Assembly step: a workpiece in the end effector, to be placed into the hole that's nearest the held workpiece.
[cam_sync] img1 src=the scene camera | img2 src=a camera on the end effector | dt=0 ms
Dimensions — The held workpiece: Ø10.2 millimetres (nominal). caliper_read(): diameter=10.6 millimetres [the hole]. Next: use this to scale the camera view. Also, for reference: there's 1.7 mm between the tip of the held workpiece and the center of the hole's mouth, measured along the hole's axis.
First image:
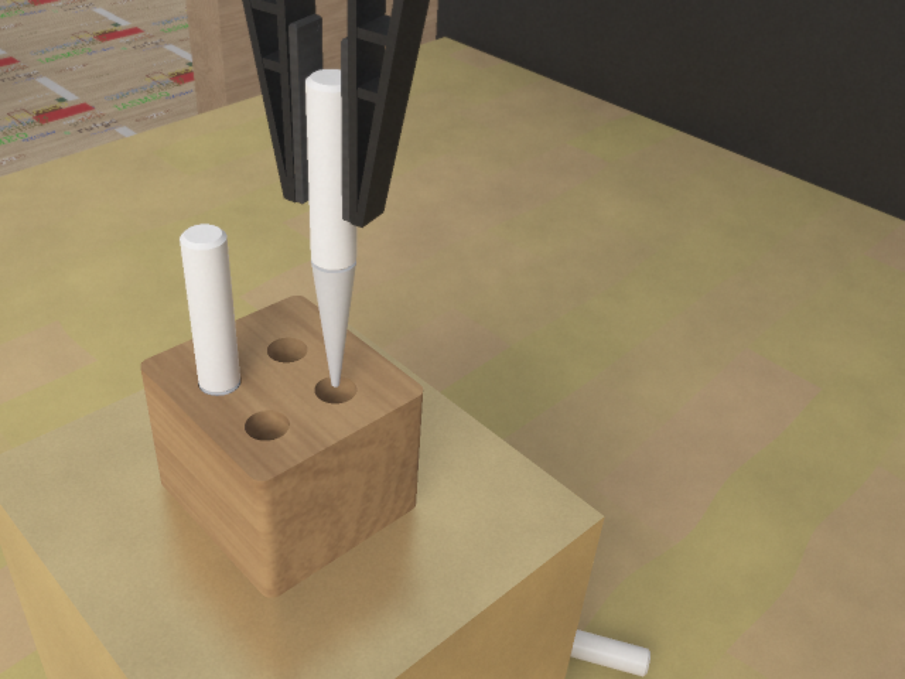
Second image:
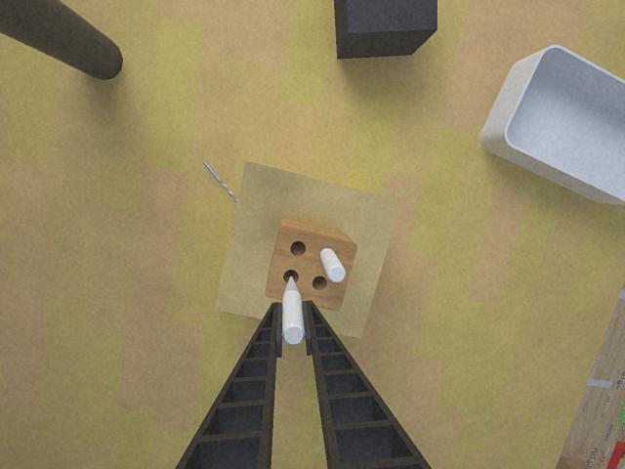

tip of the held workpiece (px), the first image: (335, 384)
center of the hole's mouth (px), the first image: (335, 389)
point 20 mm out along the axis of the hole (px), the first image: (334, 325)
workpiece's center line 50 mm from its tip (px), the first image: (333, 208)
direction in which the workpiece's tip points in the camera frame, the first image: [-0.06, 0.79, 0.61]
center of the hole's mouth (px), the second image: (291, 277)
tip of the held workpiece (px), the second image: (291, 277)
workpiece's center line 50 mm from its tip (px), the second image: (292, 307)
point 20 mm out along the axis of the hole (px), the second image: (291, 287)
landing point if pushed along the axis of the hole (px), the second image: (291, 277)
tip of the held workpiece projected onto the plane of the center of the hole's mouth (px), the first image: (335, 389)
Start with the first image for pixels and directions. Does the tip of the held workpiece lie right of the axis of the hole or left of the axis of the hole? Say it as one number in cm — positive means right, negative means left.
0.00
